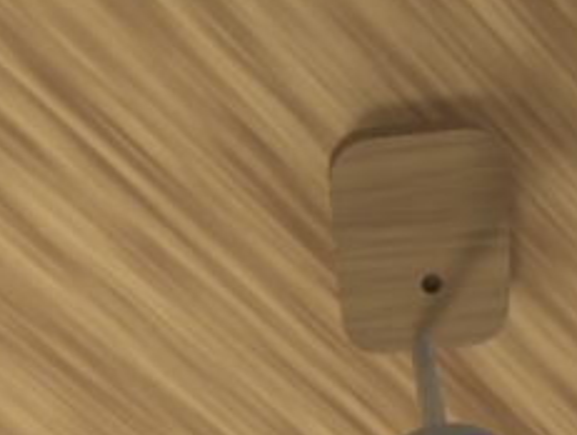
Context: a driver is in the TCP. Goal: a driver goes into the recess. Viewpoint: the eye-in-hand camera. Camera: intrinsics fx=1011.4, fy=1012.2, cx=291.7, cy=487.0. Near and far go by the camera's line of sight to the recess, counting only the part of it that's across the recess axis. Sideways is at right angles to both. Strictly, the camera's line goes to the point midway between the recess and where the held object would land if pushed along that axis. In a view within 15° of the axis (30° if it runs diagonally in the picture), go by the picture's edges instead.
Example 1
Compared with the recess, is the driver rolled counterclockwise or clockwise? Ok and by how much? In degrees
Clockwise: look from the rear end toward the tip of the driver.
Unclear from this view: probably between 11.0° clockwise and 20.0° counterclockwise. I'd look again from closer, or from another side.

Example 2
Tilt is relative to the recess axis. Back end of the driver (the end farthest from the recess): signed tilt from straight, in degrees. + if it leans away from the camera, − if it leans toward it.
-6.8°

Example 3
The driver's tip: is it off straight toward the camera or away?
Away, by 6.8°.

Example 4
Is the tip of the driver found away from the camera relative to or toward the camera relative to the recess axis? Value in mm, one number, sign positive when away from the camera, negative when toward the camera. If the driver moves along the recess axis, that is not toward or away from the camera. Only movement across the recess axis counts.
8.6

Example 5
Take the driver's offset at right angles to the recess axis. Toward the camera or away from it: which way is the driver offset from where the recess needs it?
Away
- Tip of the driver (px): (419, 340)
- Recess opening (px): (431, 283)
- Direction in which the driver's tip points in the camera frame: [0.08, -0.35, 0.93]
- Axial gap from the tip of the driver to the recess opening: 3.7 mm
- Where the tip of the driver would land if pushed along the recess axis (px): (417, 334)
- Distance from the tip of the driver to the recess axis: 10.4 mm
